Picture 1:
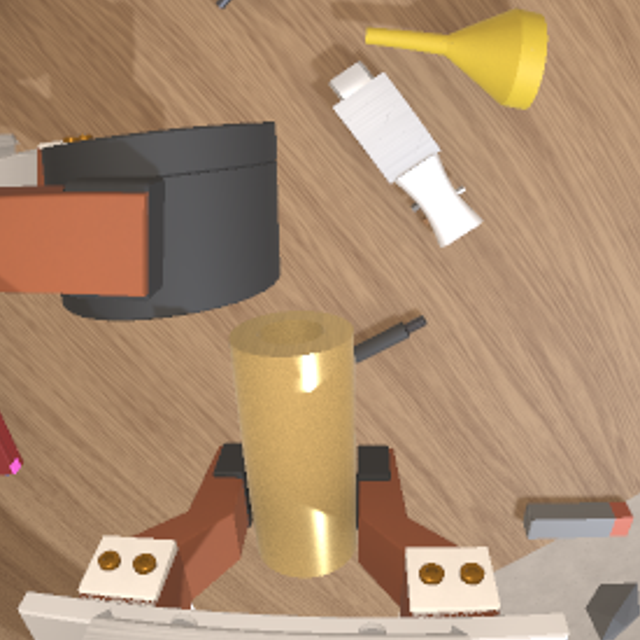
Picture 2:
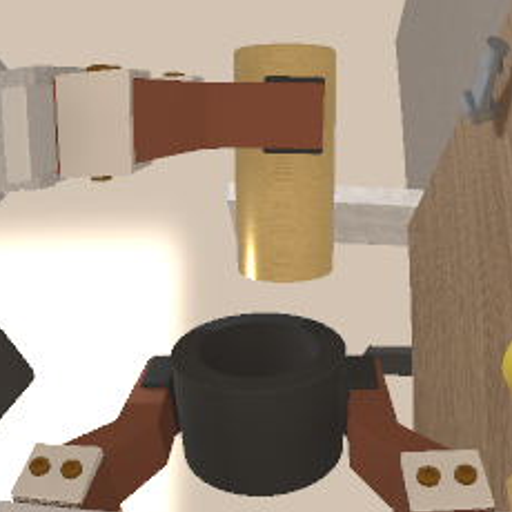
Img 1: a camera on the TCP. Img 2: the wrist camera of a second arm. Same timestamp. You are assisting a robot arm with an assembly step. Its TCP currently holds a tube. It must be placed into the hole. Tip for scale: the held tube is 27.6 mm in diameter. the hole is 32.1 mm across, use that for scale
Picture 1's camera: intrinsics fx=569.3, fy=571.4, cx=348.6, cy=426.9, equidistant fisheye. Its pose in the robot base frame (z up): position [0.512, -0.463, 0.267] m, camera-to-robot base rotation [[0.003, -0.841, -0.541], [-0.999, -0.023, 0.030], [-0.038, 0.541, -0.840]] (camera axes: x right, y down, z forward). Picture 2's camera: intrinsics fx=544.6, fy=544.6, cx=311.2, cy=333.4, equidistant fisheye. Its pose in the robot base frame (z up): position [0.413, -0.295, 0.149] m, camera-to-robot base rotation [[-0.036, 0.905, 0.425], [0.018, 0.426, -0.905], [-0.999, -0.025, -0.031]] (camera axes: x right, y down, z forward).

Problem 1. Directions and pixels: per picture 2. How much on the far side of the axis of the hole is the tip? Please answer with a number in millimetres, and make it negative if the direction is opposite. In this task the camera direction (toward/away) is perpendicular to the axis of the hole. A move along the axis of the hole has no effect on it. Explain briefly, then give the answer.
Picture 2: tip at (285, 267), hole at (258, 346)
Picture 1: tip at (291, 331), hole at (170, 282)
Let g be the gap along the axis, d the offset away from picture 2's camera, and s the offset to the right in picture 2
s ≈ 8.2 mm
In picture 2 it looks 22.5 mm out along the axis: 0.9 g + 0.44 d - 0.01 s = 22.5
In picture 1 it looks 24.8 mm across the axis (right is positive): 0.91 d + 0.41 s = 24.8
Solving: g = 13.6 mm, d = 23.6 mm
=> 23.6
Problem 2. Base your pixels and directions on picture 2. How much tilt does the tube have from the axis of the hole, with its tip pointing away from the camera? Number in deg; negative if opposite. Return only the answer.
-1
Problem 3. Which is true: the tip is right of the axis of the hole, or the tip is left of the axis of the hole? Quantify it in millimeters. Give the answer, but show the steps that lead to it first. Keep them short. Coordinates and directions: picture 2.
Tip at (285, 267), hole at (258, 346)
Gap along the axis ≈ 13.6 mm
Pushed straight in, it lands at (286, 310)
Its miss has a component of 29.2 px right
Scale that way ≈ 3.57 px/mm
Offset = 29.2 / 3.57 = 8.2 mm
=> Right, 8.2 mm
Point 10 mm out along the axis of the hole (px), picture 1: (176, 327)
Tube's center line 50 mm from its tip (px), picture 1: (304, 510)
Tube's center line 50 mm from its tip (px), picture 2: (284, 92)
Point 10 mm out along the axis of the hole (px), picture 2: (256, 311)
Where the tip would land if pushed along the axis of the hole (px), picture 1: (288, 271)
